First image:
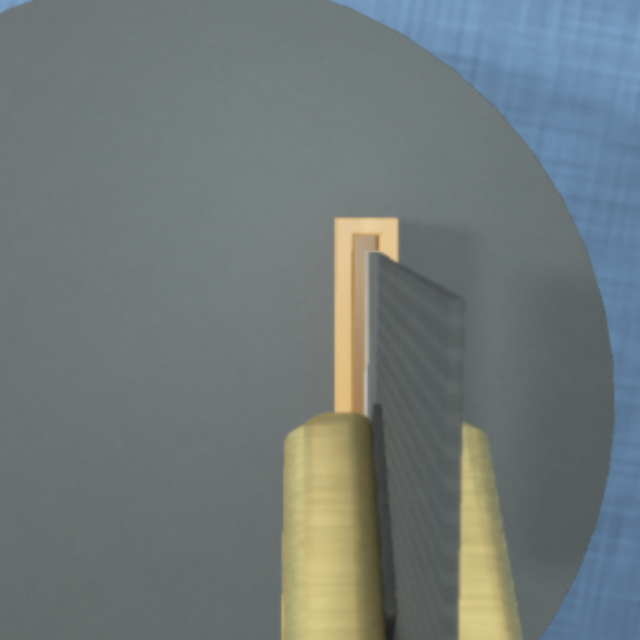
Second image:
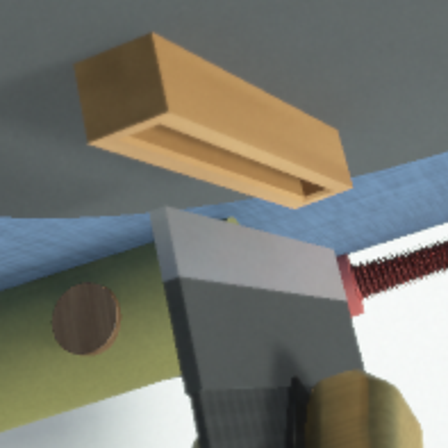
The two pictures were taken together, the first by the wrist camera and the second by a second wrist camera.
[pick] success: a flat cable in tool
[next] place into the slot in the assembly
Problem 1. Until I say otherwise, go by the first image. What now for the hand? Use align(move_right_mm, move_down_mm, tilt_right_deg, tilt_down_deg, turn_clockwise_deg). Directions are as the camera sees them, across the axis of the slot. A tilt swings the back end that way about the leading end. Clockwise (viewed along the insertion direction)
align(0.0, -0.5, 0, 0, 0)
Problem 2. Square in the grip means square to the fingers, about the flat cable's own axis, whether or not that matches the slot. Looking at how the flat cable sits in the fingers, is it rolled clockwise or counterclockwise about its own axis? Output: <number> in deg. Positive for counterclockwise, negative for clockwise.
0
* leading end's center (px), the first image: (370, 418)
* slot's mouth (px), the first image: (366, 402)
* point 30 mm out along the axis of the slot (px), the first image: (403, 508)
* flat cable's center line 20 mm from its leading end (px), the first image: (394, 489)
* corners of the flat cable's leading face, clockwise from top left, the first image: (365, 252), (377, 252), (374, 579), (362, 579)
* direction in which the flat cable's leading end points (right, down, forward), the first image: [0.00, -0.11, 0.99]
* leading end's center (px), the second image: (256, 233)
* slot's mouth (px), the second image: (243, 169)
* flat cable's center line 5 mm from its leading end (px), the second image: (273, 308)
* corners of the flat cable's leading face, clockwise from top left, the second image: (150, 212), (166, 206), (332, 249), (320, 253)
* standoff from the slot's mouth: 4.6 mm
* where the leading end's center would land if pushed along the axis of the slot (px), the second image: (240, 168)
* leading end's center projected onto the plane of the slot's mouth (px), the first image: (366, 407)
